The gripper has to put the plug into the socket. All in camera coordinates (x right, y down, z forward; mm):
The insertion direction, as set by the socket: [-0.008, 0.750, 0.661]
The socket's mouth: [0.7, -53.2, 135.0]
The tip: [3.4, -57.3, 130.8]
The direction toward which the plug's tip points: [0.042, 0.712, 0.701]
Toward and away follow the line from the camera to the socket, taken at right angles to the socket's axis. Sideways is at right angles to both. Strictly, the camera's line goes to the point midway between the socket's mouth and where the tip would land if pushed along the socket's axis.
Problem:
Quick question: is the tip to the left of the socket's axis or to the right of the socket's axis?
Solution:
Right
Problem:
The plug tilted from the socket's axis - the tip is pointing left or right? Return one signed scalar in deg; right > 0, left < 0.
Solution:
3
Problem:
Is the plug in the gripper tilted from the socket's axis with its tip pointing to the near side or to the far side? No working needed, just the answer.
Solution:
Far side
